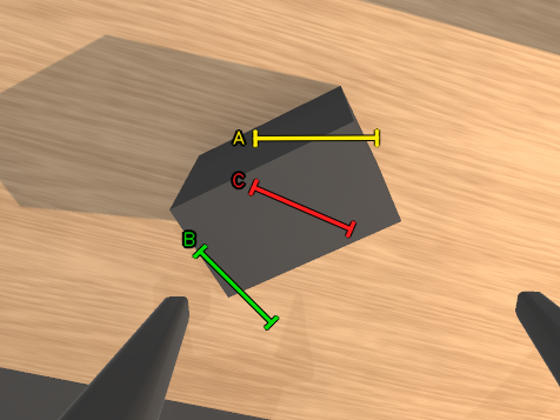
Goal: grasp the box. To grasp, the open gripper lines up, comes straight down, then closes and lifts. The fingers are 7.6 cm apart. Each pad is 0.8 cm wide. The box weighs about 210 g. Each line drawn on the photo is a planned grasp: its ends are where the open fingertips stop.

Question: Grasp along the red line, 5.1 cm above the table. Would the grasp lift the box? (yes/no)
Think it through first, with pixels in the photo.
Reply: Open fingertips: (253, 187) and (350, 229)
Way in: a finger hits the box at (248, 213).
Answer: no
